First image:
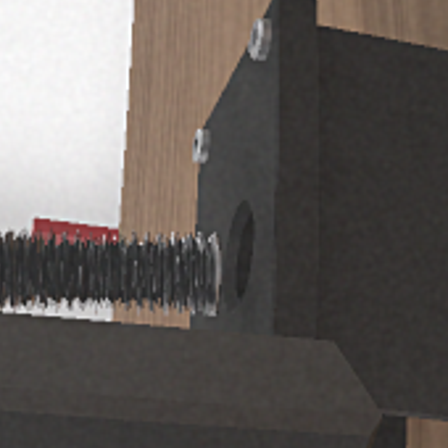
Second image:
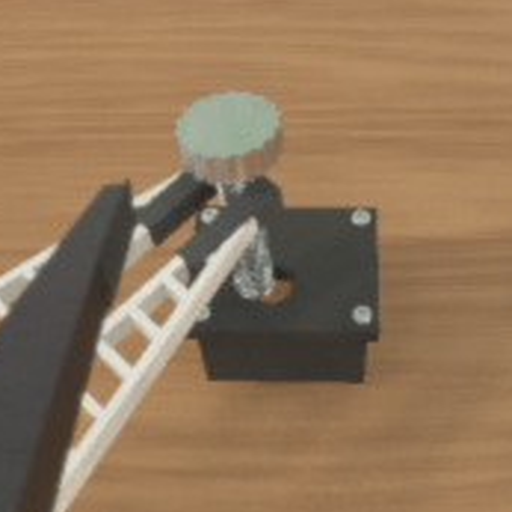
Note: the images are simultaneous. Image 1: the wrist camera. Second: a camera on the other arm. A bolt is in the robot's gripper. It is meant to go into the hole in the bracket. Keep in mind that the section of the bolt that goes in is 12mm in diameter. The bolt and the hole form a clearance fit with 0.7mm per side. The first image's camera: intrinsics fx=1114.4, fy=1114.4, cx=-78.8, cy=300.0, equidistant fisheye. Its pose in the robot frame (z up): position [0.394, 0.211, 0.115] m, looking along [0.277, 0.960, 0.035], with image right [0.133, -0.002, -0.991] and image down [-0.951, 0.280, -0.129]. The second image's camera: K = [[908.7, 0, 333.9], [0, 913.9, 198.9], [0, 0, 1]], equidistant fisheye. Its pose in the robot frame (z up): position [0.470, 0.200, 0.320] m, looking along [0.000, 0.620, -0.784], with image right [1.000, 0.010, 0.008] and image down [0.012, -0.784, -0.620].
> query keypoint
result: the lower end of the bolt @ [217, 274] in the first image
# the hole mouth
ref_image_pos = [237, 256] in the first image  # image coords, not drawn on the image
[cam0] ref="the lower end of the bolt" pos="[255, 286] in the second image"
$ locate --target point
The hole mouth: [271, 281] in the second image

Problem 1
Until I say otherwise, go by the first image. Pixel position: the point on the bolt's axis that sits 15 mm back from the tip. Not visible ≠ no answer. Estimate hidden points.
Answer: [110, 272]

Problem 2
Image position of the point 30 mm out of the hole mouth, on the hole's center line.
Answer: [34, 228]

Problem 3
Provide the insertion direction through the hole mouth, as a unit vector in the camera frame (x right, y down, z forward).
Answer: [0.99, 0.13, -0.04]

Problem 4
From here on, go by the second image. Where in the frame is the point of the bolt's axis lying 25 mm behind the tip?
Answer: [245, 229]

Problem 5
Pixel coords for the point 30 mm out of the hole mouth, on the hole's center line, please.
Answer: [266, 225]

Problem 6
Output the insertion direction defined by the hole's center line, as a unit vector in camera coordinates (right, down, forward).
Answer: [-0.01, 0.62, 0.78]

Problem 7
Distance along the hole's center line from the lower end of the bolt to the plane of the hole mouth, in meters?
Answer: 0.0040 m

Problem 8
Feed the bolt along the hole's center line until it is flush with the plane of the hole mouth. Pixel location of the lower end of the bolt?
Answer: [256, 292]

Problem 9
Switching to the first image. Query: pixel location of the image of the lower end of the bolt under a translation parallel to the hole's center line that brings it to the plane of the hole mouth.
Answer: [244, 278]

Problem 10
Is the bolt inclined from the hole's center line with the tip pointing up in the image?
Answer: Yes

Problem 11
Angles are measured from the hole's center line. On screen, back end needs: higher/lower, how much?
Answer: Higher, 6°

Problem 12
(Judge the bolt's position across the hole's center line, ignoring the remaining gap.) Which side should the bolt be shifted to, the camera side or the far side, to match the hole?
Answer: The far side, 5.8 mm.

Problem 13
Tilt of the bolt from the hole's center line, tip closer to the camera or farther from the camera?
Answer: Closer

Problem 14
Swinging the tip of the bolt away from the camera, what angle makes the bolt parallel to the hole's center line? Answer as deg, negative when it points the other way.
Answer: 7

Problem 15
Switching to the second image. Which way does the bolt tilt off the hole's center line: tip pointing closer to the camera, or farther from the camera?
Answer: Closer

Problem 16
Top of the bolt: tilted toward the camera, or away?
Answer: Away
